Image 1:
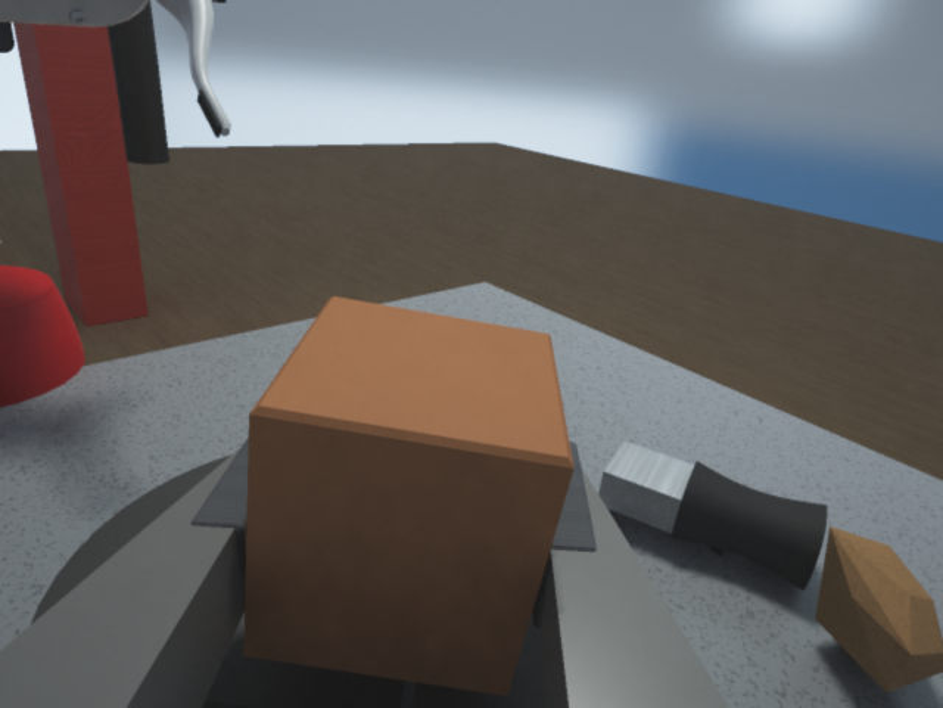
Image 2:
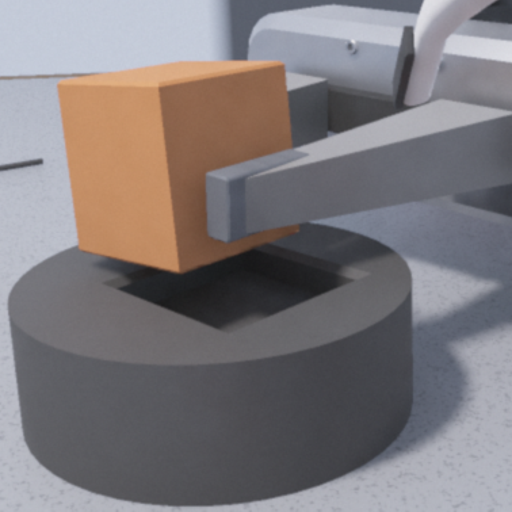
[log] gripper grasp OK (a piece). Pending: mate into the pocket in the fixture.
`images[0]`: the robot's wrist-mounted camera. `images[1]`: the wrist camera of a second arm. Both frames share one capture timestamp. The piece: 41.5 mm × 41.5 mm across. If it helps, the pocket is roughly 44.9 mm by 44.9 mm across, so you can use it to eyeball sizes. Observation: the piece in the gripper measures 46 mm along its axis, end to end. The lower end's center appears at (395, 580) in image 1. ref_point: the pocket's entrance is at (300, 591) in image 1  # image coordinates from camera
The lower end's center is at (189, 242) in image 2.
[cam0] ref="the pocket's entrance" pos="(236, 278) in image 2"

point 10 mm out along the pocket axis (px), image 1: (299, 551)
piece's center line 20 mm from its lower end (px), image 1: (409, 495)
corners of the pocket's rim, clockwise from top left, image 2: (111, 282), (241, 238), (360, 274), (229, 328)
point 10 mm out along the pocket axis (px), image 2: (234, 241)
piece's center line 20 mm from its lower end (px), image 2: (181, 169)
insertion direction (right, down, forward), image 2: [0.04, 0.96, 0.27]
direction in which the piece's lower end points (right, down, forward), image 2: [0.09, 0.97, 0.21]
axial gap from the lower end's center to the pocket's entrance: 5.6 mm
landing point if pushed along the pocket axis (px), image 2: (190, 262)
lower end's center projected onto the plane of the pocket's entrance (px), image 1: (394, 602)
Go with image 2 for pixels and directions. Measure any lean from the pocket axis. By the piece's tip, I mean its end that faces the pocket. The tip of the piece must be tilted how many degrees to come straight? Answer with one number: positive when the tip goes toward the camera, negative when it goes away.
-4°
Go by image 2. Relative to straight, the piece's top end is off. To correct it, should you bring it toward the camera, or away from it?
toward
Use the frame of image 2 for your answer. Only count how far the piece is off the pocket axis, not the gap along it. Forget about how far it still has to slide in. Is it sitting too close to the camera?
No
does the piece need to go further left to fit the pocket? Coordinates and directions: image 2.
no
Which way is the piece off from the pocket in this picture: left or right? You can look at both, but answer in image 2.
left
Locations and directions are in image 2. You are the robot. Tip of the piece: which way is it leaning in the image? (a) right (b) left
a
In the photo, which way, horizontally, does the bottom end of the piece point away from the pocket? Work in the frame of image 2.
Right
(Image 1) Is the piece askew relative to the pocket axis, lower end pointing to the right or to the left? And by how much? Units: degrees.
4° left
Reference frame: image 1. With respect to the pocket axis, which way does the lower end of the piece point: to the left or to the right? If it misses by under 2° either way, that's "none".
left
